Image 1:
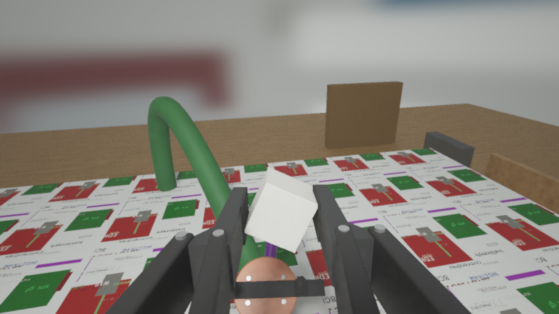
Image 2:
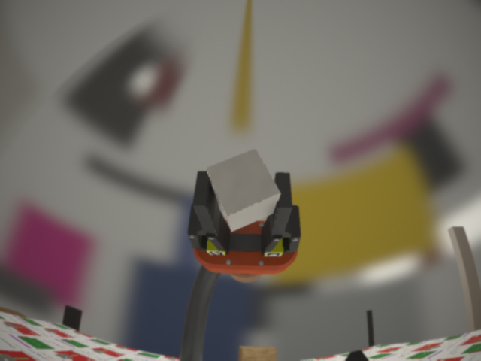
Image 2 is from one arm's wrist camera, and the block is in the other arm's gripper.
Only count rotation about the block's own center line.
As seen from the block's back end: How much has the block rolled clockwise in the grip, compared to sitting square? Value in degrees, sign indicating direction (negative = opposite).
26

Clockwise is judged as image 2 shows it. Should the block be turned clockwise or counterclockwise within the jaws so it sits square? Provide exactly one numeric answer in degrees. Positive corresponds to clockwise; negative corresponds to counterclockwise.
26
